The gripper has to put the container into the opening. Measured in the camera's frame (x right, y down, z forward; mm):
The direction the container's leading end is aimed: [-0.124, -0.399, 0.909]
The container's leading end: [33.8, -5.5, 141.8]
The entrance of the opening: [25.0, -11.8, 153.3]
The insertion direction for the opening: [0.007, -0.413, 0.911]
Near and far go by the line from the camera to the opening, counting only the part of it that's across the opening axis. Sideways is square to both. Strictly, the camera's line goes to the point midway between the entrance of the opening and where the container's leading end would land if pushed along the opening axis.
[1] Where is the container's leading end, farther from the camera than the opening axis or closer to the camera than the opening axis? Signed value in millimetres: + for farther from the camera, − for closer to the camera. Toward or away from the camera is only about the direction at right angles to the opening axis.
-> 5

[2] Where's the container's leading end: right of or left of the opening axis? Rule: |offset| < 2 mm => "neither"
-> Right

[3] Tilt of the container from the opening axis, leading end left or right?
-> Left
